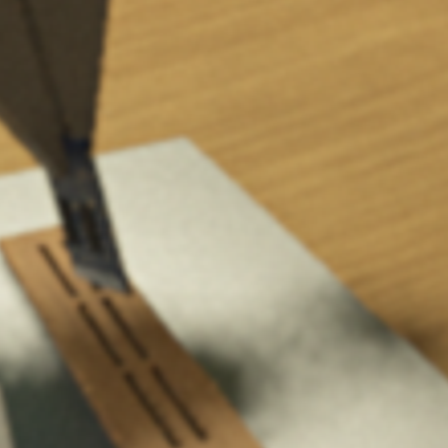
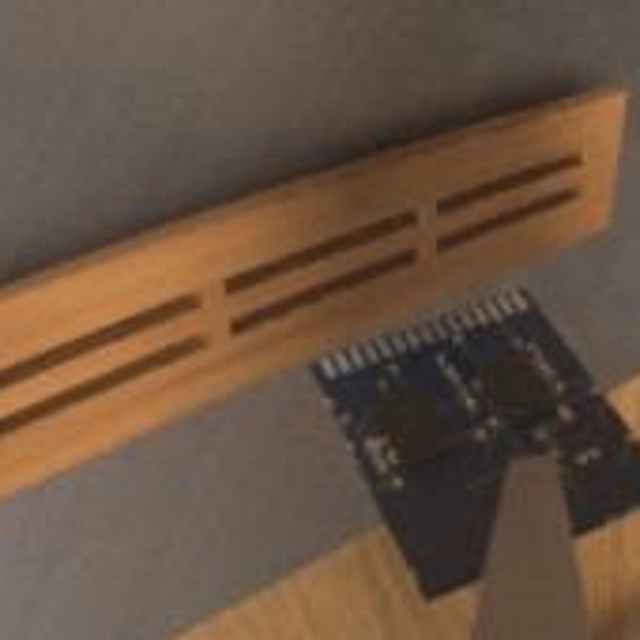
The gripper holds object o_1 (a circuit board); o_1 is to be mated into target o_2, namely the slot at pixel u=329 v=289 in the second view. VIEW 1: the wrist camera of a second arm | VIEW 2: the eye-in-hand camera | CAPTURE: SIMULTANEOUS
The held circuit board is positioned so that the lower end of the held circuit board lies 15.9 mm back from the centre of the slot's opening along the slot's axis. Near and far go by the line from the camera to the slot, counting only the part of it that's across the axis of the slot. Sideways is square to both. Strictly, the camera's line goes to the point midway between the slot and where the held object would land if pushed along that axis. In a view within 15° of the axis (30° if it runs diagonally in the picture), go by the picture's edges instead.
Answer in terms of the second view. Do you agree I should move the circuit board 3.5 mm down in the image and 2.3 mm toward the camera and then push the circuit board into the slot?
No. Tilt the circuit board's back end 16° up in the image and 5° away from the camera, pivoting on its leading end. Twist it 9° clockwise, as seen from its back end. Then make that move, and guide it straight in.
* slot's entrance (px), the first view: [100, 332]
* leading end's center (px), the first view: [102, 285]
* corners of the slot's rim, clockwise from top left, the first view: [75, 303], [84, 301], [127, 363], [117, 365]
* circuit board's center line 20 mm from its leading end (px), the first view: [81, 209]
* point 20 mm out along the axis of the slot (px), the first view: [94, 263]
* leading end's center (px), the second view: [419, 327]
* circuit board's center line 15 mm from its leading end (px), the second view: [465, 401]
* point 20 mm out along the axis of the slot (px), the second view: [414, 356]
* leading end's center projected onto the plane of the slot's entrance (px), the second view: [353, 276]
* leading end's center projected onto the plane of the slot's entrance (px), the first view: [107, 339]

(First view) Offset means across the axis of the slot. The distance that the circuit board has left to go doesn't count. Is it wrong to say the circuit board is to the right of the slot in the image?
No

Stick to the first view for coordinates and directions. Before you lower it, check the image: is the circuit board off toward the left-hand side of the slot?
No
